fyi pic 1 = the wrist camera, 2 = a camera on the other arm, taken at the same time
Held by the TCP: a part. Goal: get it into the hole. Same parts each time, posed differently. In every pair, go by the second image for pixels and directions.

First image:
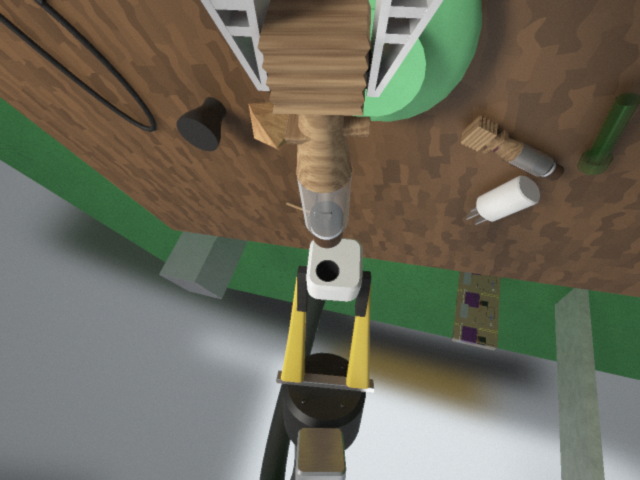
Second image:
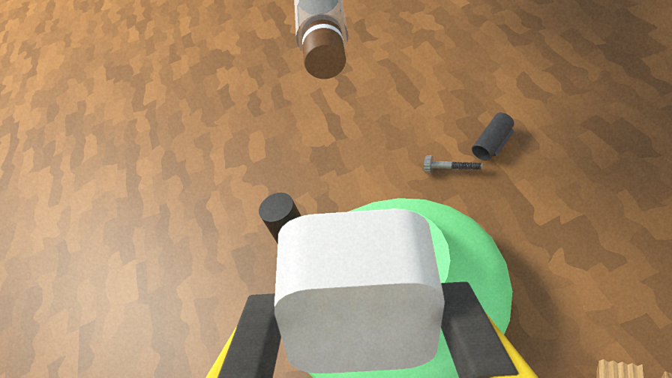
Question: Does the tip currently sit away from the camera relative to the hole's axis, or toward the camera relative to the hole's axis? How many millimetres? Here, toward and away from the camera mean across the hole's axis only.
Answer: toward, 10.4 mm
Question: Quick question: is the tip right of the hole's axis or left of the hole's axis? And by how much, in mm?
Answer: left, 1.3 mm

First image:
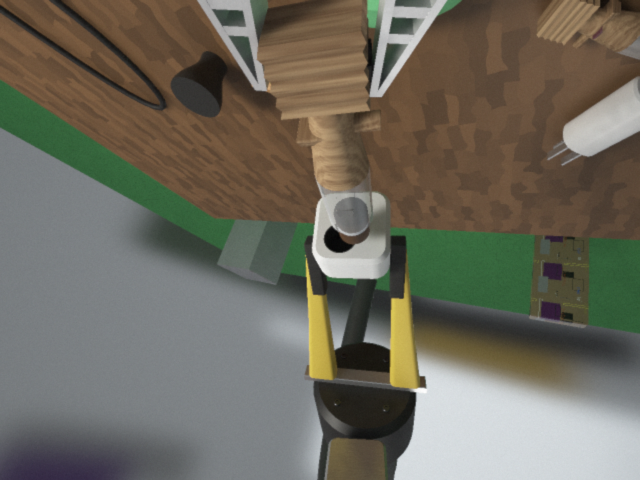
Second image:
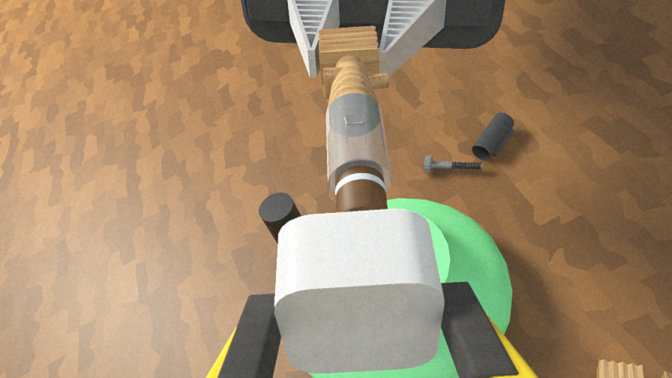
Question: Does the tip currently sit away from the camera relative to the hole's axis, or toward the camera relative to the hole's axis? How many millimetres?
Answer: away, 0.5 mm
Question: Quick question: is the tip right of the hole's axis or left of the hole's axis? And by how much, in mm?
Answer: right, 7.3 mm

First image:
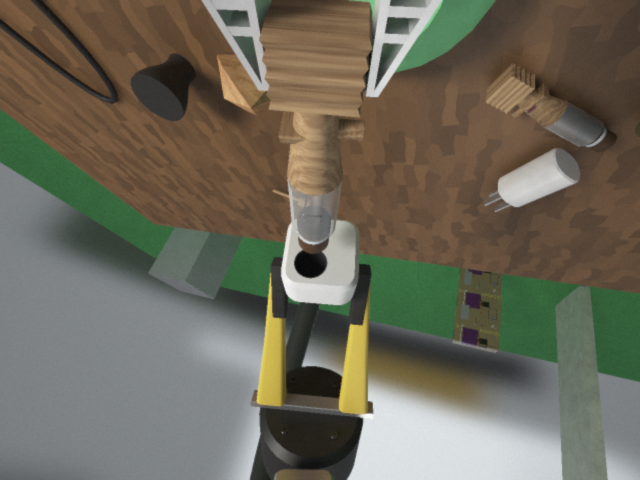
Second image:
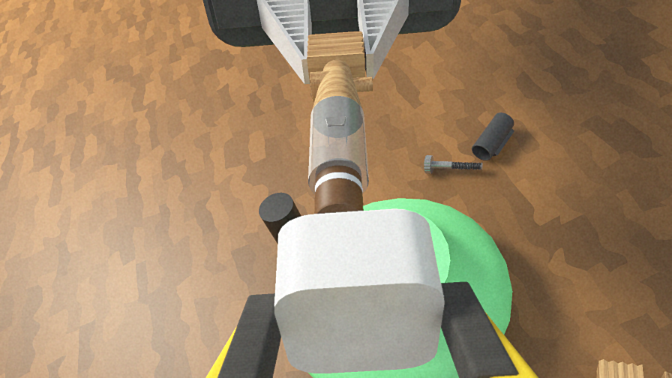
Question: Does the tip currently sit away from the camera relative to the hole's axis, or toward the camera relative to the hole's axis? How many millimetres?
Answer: away, 5.6 mm
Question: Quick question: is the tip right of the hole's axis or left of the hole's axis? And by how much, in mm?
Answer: right, 1.2 mm

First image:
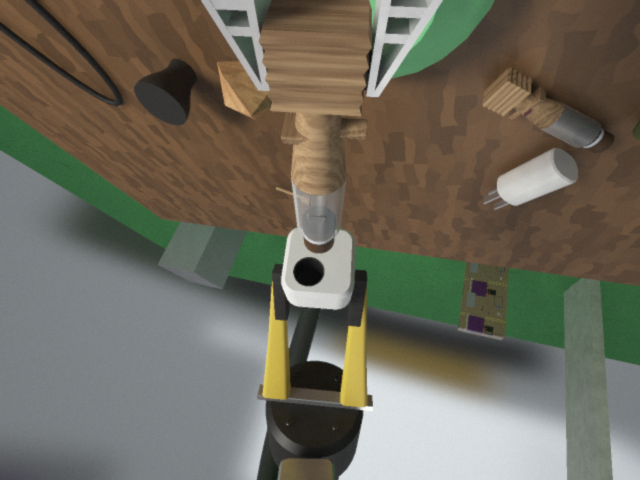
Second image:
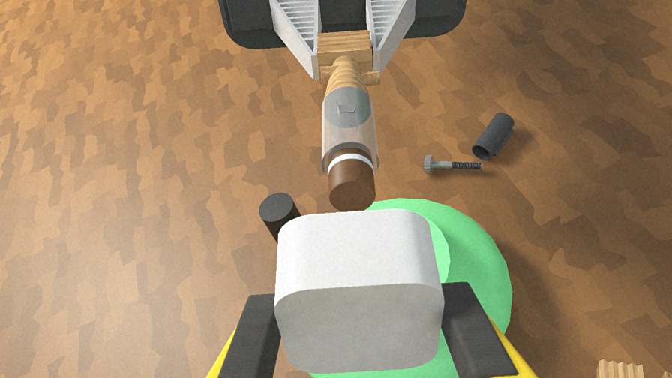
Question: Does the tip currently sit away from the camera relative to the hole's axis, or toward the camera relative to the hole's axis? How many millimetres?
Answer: away, 7.1 mm
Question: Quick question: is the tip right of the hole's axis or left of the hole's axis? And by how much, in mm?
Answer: right, 5.1 mm

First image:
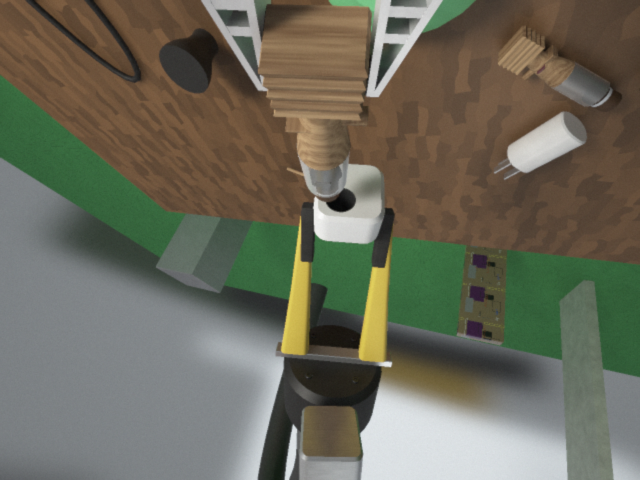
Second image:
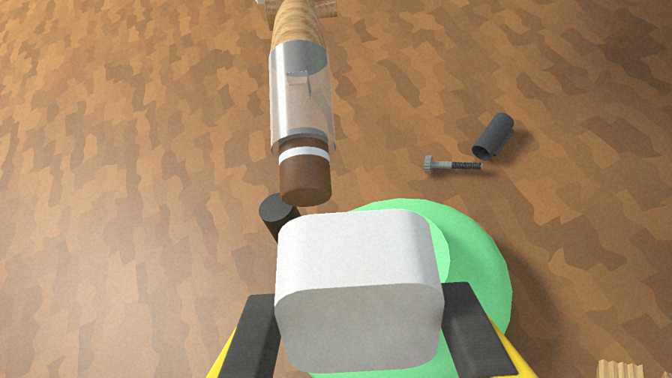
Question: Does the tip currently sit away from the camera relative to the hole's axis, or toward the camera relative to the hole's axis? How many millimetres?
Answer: toward, 2.7 mm
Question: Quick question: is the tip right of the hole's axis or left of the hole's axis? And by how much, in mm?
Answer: left, 7.4 mm
